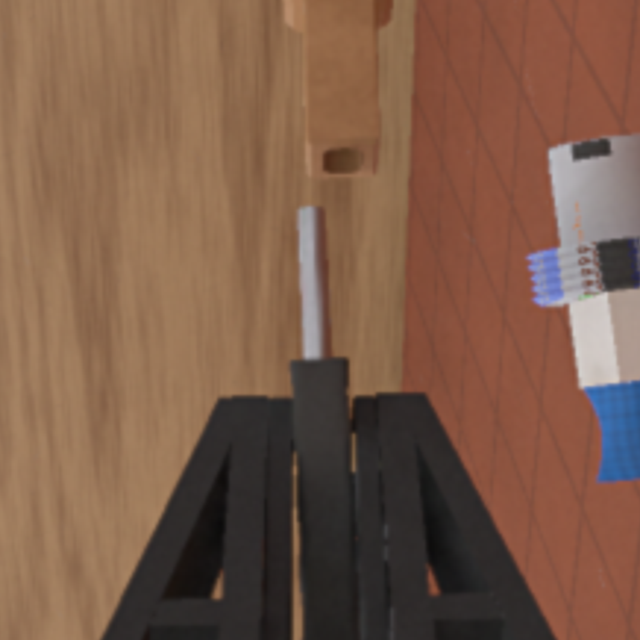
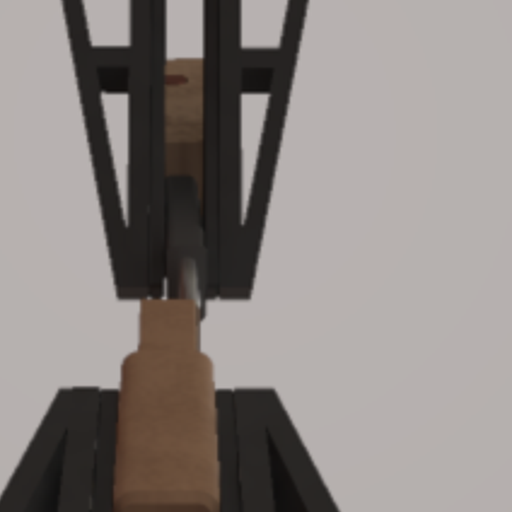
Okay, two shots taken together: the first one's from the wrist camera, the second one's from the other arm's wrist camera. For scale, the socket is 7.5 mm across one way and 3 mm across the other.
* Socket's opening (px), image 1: [342, 161]
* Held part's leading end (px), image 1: [311, 214]
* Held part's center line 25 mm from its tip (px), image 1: [327, 555]
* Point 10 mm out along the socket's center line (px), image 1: [345, 292]
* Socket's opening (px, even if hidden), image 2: [167, 341]
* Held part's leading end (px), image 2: [190, 330]
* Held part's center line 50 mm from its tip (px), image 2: [175, 162]
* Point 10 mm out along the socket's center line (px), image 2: [167, 294]
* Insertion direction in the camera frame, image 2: [0.02, 0.38, -0.92]
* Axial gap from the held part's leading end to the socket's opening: 4 mm
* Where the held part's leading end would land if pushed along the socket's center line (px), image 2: [191, 349]
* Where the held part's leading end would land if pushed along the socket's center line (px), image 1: [310, 165]
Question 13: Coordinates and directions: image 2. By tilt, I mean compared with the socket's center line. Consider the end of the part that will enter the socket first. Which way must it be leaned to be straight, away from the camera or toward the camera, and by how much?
Away from the camera, 3°
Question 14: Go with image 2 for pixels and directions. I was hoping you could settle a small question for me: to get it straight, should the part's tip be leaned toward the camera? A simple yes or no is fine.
No
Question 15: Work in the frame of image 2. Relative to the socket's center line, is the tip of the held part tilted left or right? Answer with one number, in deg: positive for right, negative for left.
2
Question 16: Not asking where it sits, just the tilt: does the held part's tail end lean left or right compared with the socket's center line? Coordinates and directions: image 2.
Left
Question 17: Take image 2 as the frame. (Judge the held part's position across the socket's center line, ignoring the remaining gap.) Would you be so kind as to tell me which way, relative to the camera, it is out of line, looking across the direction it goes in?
Away from the camera
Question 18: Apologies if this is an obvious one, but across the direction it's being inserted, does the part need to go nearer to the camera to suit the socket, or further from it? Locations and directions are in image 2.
nearer
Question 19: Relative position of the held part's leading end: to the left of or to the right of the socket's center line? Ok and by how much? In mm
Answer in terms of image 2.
Right, 2 mm
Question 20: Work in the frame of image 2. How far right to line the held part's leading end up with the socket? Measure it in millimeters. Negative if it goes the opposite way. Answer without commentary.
-2
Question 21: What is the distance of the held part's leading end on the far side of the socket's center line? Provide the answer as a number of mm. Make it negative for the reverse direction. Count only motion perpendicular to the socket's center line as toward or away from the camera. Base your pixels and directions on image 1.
1
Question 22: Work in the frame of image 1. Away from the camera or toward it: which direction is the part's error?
Away from the camera.
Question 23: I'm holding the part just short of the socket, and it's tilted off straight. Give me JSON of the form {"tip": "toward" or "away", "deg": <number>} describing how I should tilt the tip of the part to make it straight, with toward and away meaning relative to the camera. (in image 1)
{"tip": "away", "deg": 3}
